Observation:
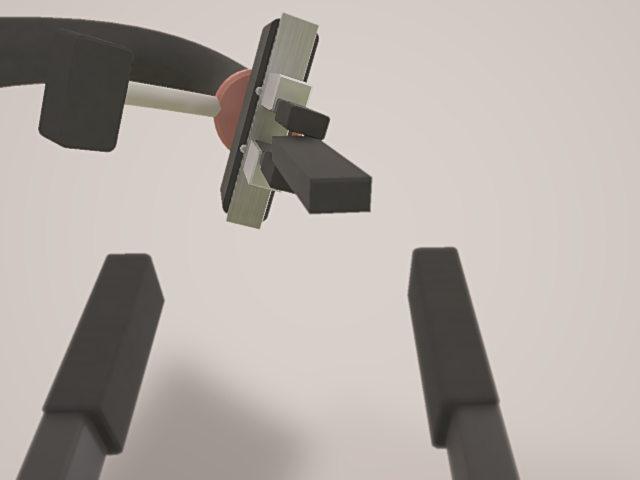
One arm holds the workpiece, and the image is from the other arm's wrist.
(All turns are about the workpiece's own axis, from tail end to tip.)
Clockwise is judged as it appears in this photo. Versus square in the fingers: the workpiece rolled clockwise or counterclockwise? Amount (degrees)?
16° counterclockwise
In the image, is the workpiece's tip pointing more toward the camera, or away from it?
toward
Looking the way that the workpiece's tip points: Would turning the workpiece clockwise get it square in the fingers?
no
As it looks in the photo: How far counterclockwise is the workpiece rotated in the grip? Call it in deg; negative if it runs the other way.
+16
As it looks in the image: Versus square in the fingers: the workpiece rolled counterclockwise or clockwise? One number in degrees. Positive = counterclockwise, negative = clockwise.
+16
